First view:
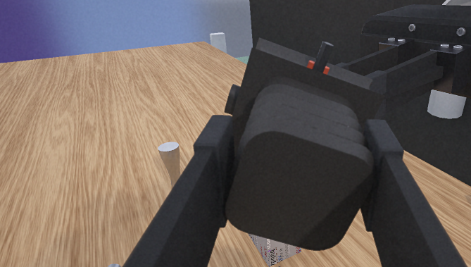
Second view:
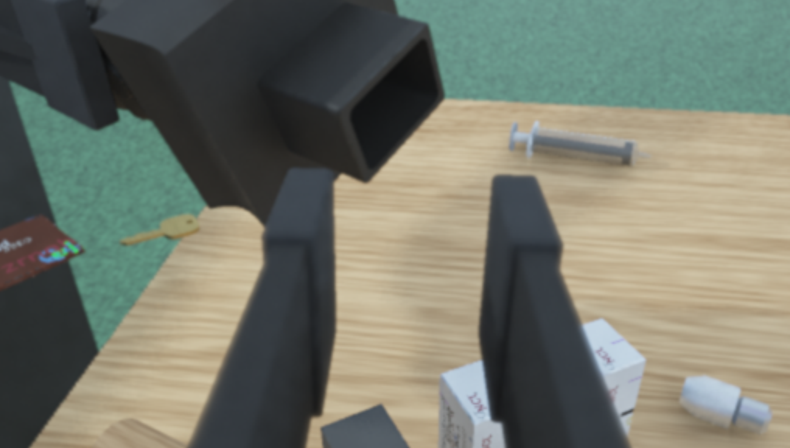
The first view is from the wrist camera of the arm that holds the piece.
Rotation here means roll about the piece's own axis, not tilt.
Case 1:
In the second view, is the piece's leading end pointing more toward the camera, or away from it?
toward
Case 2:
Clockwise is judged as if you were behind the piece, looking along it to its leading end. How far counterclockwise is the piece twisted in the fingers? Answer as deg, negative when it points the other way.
-18
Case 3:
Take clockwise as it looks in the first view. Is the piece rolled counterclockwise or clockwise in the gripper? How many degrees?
clockwise, 18°
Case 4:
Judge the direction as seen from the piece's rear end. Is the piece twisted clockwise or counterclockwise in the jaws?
clockwise
